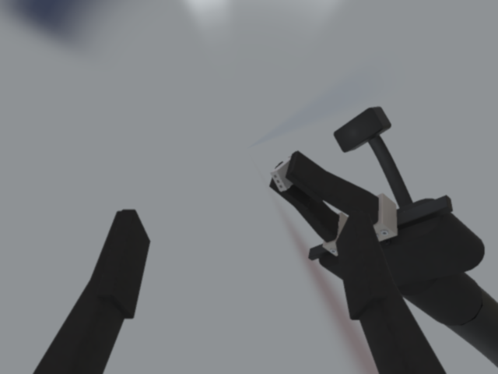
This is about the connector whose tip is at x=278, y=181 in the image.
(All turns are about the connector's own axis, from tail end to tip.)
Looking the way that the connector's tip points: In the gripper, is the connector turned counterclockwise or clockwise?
counterclockwise
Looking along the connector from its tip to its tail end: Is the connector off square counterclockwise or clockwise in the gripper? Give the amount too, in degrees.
12 deg clockwise
